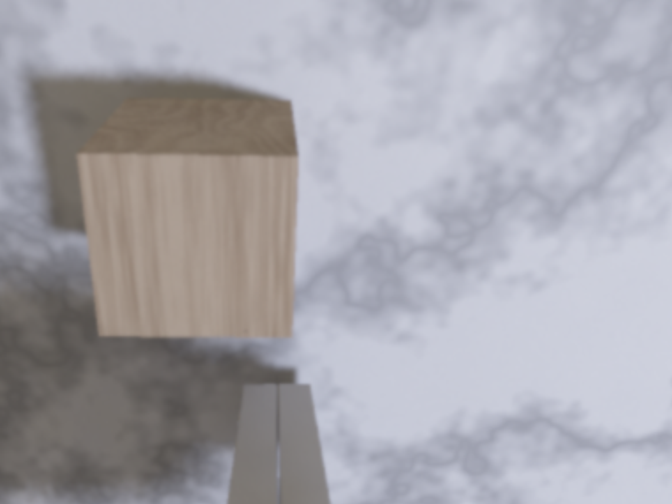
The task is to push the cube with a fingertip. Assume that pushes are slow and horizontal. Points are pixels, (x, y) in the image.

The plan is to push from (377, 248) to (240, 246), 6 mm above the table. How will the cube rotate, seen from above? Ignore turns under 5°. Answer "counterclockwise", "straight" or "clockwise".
clockwise
